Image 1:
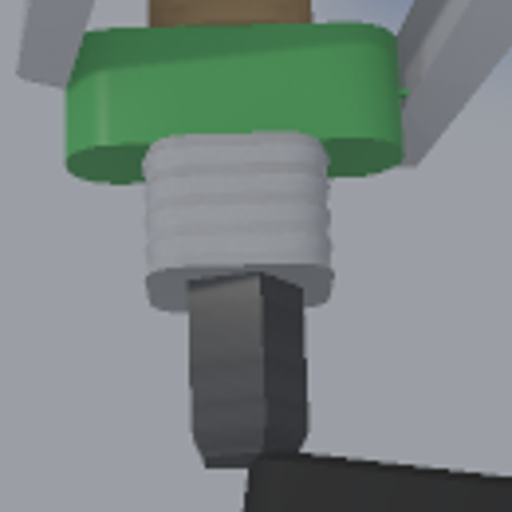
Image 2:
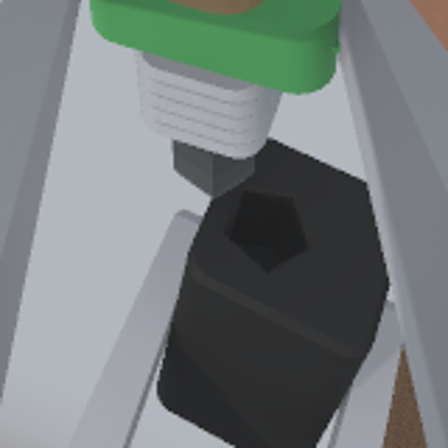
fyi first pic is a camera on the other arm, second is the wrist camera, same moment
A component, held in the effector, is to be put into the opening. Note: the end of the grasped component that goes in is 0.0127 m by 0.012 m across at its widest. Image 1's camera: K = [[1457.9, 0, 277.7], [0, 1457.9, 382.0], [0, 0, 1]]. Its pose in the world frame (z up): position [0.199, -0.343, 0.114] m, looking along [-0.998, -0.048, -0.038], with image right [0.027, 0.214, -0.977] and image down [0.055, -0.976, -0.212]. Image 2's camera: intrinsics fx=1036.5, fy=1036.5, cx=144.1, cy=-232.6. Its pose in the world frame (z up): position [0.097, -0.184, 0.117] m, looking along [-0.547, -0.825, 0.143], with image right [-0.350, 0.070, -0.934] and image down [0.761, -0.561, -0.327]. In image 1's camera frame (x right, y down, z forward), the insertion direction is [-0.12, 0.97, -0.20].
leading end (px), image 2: (214, 169)
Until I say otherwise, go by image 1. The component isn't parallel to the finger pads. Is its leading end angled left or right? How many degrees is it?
8 deg right
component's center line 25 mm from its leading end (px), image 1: (237, 229)
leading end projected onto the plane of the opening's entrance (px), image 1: (244, 470)
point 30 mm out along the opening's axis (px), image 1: (384, 190)
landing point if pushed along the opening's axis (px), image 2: (213, 172)
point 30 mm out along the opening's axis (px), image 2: (302, 122)
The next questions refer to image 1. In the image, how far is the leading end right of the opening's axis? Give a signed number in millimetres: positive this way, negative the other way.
-10.8
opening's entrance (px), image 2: (268, 225)
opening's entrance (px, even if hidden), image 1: (352, 476)
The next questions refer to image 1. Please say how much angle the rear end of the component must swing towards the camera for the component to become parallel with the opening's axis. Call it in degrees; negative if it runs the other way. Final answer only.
1
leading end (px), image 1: (245, 461)
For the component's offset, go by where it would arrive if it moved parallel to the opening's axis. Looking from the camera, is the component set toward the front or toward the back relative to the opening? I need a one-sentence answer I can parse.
It is set toward the back.
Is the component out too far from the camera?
Yes
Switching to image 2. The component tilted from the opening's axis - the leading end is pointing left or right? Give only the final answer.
right
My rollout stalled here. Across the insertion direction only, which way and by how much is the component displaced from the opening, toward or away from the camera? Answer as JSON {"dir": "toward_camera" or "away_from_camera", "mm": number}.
{"dir": "away_from_camera", "mm": 5.3}
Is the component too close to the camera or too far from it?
Too far
